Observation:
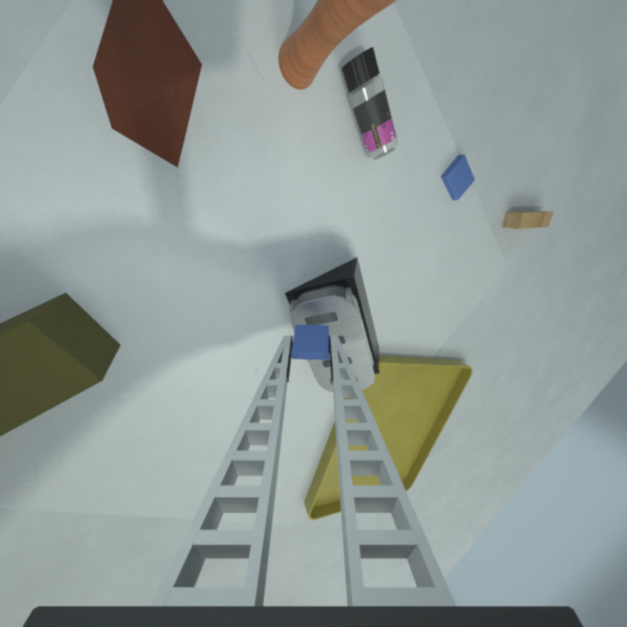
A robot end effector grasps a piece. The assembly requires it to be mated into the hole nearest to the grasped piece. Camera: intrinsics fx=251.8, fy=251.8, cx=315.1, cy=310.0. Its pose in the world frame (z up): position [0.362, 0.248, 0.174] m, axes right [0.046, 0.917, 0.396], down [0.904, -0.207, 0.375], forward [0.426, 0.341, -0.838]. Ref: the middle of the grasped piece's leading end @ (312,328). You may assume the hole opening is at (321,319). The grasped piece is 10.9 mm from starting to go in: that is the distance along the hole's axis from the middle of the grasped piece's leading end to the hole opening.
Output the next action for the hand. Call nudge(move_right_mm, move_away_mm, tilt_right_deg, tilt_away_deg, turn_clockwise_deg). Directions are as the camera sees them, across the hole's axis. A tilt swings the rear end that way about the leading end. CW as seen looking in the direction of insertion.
nudge(5.0, -1.0, -4, 0, -18)
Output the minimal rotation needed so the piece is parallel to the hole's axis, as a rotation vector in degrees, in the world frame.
[4, 0, -1]
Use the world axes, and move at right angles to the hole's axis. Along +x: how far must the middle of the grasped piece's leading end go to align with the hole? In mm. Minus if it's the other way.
0.0
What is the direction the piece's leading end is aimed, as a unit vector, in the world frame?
[-0.16, 0.43, -0.89]
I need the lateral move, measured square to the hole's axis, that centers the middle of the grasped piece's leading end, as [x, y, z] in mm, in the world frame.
[0.0, 4.4, 2.5]
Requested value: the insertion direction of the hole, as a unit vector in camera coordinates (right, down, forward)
[0.11, -0.56, 0.82]
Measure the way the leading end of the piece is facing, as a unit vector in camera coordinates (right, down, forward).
[0.04, -0.56, 0.83]
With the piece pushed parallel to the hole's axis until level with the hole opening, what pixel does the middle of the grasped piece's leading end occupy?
(313,319)
